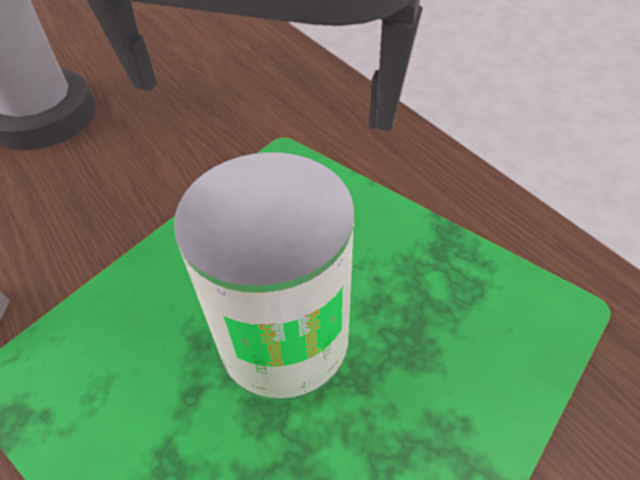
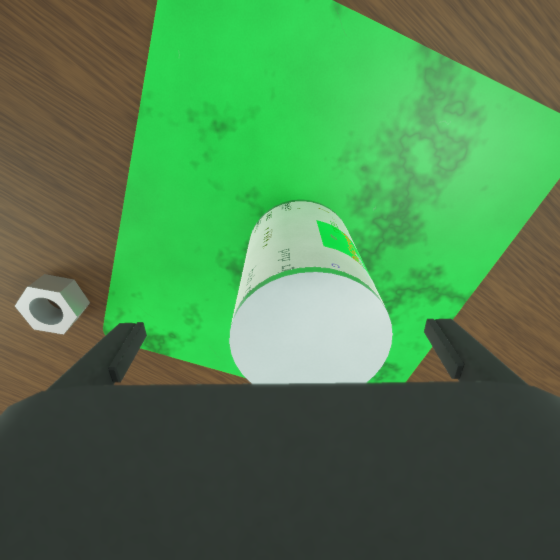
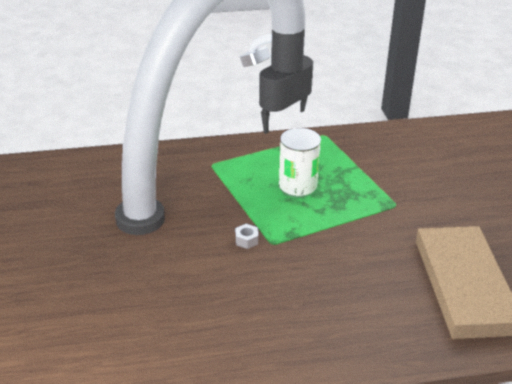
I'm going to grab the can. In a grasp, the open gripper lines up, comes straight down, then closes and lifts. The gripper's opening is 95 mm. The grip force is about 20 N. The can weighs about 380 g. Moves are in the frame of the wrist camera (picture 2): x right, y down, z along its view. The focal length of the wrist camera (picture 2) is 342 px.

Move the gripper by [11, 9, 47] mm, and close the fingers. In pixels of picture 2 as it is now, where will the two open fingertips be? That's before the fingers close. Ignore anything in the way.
[207, 332] and [406, 329]

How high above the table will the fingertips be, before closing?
102 mm

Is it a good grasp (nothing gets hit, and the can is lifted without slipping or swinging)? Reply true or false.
true
